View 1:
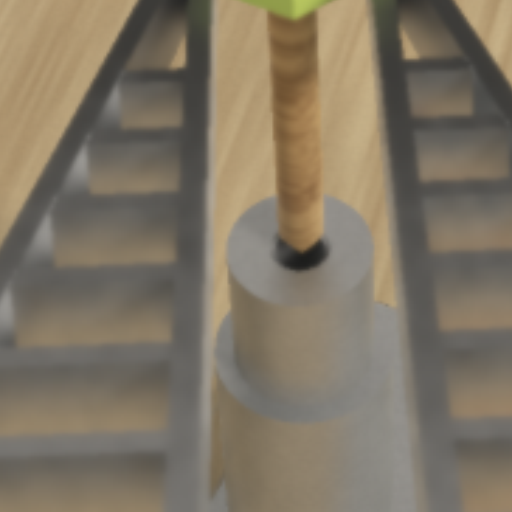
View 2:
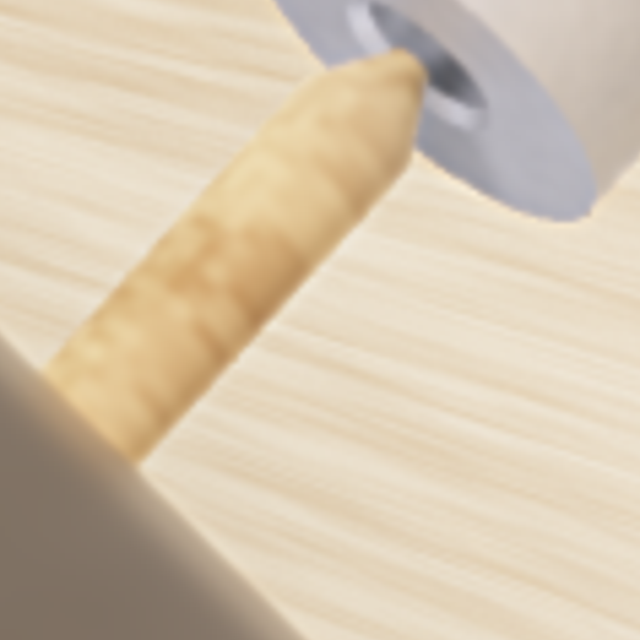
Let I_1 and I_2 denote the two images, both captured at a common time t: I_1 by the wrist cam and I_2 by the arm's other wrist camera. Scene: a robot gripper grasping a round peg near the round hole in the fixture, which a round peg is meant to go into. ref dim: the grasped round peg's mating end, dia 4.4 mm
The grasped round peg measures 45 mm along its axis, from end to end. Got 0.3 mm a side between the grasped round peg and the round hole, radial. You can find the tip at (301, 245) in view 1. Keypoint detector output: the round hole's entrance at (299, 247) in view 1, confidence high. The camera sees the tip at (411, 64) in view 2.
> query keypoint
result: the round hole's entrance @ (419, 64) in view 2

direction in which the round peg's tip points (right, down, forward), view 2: [0.67, -0.74, 0.08]
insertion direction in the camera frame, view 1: [0.03, 0.73, 0.68]
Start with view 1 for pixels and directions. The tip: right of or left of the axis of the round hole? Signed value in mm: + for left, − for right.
-0.2
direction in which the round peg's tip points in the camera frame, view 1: [0.03, 0.73, 0.69]
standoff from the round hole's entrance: 0.2 mm
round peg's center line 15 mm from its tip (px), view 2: (97, 410)
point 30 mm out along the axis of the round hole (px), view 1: (290, 30)
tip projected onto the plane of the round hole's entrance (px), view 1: (301, 246)
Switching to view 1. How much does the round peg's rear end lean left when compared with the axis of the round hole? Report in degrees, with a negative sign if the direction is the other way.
0.0
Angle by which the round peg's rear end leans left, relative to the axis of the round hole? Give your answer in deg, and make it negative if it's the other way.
0.0
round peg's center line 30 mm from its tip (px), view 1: (292, 28)
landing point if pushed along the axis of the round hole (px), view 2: (414, 60)
